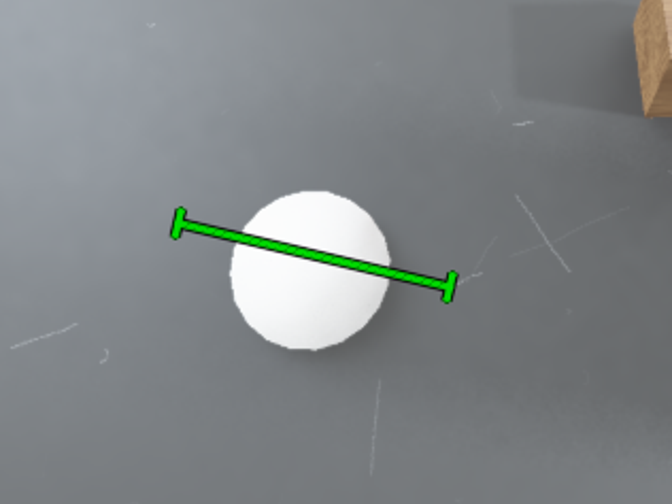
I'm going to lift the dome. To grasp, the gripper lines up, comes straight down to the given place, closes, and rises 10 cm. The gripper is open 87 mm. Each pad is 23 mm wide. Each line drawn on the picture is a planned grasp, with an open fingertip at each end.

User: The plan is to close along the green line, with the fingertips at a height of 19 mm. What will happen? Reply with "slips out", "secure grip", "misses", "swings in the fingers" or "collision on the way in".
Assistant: slips out
